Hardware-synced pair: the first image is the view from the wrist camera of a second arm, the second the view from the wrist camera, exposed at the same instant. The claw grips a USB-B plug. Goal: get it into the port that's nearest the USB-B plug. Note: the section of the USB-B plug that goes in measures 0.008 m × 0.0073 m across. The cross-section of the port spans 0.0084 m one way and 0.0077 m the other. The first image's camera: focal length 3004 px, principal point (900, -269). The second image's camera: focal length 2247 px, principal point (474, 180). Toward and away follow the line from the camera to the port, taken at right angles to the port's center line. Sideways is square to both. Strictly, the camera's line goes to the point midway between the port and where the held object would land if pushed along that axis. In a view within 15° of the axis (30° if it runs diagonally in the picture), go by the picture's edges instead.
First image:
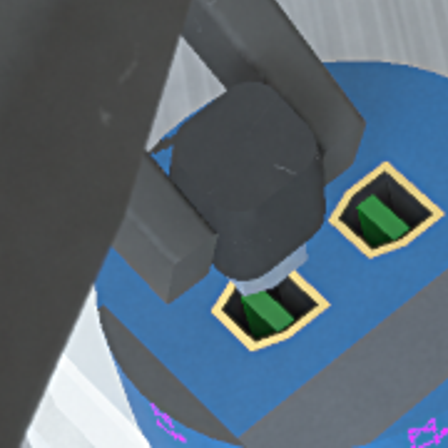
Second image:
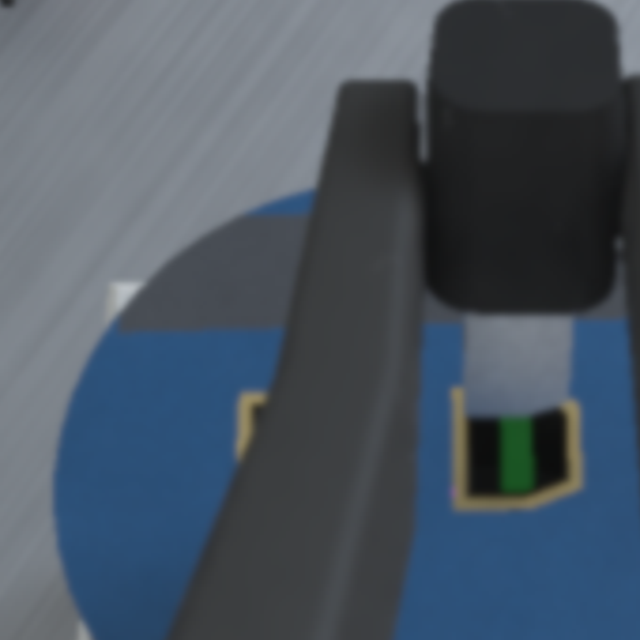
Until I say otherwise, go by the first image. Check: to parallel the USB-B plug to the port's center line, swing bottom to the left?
No

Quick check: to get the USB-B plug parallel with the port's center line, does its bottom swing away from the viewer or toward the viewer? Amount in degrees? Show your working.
If it were straight, the USB-B plug would be seen about 35° from end-on
It's seen about 21° from end-on
Its back end leans 35 - 21 = 14° toward the viewer, so its bottom points away from the viewer
Final answer: Toward, 14°
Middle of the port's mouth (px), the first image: (266, 304)
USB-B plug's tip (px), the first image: (255, 256)
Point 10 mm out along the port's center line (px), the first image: (251, 252)
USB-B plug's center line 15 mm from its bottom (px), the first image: (250, 202)
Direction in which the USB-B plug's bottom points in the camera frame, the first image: [-0.15, 0.51, 0.85]
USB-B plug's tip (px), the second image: (514, 375)
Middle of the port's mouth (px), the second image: (516, 446)
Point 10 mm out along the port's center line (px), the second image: (514, 382)
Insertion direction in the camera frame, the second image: [0.03, 0.55, 0.84]
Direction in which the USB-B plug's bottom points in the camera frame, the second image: [-0.01, 0.74, 0.67]
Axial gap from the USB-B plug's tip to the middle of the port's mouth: 10.0 mm
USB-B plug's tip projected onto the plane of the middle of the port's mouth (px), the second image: (516, 439)
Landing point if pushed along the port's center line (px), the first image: (269, 307)
